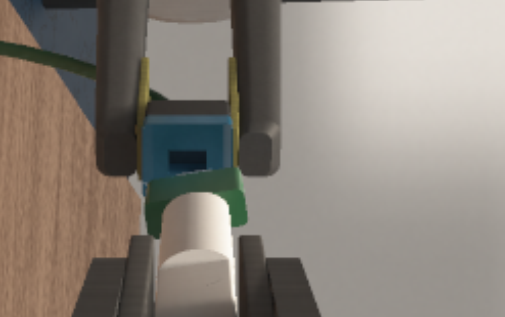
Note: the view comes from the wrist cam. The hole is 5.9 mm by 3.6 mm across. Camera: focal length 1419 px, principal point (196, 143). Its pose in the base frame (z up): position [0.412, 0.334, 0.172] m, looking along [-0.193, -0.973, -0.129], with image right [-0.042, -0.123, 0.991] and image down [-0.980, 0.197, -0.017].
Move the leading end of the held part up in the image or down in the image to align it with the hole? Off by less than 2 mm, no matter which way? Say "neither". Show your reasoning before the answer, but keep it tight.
Tip at (195, 180), hole at (187, 161)
Gap along the axis ≈ 10.3 mm
Pushed straight in, it lands at (195, 165)
Its miss has a component of 4.4 px down in the image
Scale that way ≈ 6.26 px/mm
Offset = 4.4 / 6.26 = 0.7 mm
So: neither
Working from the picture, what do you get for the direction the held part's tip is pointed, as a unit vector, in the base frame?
[0.00, -0.99, -0.12]
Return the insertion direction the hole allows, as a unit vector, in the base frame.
[0.00, -0.99, -0.12]
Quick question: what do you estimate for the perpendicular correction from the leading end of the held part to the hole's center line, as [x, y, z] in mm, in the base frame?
[0.8, 0.2, -1.3]
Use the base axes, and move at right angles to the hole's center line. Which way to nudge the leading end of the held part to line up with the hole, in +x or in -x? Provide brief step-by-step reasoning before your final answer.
Move right ≈ -1.3 mm, along [-0.04, -0.12, 0.99]
Move down in the image ≈ -0.7 mm, along [-1.00, 0.01, -0.04]
x: -1.3 × -0.04 + -0.7 × -1.0 = 0.8 mm
So: +x
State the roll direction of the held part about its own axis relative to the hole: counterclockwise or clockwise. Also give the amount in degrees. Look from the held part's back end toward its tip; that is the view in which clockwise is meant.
Counterclockwise, 9 degrees
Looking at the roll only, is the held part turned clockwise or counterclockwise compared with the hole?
Counterclockwise
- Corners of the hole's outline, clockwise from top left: (168, 150), (206, 150), (206, 172), (168, 172)
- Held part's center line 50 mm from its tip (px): (195, 275)
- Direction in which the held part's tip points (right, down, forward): [0.00, -0.19, 0.98]
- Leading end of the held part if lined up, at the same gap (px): (186, 175)
